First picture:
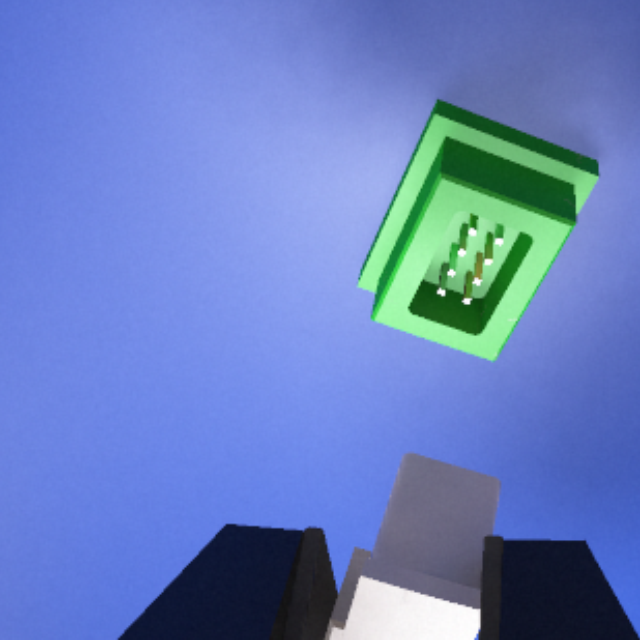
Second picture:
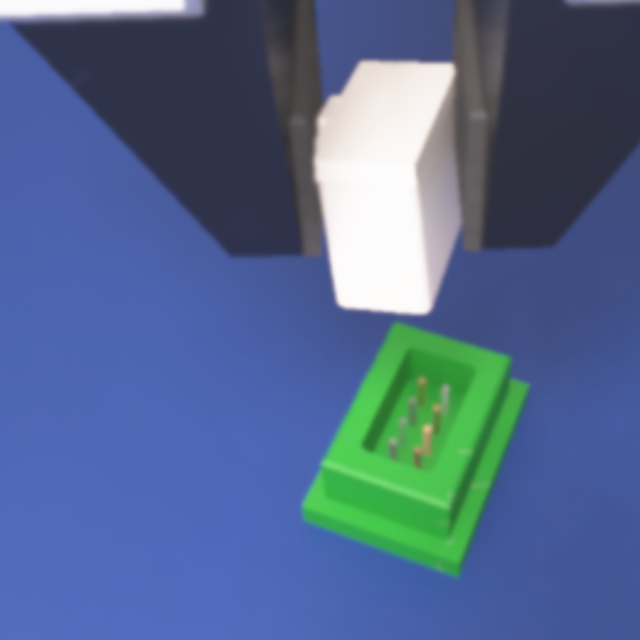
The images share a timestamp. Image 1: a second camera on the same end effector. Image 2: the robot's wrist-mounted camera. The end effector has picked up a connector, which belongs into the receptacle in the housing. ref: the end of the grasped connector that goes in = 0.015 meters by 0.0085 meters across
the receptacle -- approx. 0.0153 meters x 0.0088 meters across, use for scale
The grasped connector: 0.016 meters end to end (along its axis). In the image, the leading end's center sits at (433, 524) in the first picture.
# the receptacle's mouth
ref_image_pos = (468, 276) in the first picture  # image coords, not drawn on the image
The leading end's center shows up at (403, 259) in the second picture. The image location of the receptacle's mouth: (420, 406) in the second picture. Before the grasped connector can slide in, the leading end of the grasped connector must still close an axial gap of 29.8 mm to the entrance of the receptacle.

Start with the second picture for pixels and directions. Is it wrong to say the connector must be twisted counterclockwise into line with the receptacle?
Yes
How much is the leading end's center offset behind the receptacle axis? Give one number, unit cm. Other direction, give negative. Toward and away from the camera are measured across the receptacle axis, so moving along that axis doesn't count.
-0.41
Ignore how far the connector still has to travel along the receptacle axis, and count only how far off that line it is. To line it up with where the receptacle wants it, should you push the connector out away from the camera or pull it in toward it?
Push out
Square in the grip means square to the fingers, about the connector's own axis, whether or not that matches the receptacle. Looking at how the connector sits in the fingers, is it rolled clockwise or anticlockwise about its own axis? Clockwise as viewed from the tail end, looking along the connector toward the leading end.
Clockwise
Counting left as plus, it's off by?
1.5 mm
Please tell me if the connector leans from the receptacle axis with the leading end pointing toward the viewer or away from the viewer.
Toward
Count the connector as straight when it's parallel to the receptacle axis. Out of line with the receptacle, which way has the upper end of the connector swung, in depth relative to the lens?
Away from the lens
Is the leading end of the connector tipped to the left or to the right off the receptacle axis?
Right
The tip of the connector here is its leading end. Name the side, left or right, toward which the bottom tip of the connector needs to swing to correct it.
left
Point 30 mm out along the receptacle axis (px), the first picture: (449, 498)
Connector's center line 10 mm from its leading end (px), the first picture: (412, 606)
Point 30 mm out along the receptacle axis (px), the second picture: (418, 225)
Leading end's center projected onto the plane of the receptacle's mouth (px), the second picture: (407, 438)
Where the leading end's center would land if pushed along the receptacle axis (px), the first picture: (455, 305)
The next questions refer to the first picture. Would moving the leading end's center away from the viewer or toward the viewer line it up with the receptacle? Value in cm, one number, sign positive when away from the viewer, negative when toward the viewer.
-0.42
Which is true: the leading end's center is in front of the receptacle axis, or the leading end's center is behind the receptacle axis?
Behind
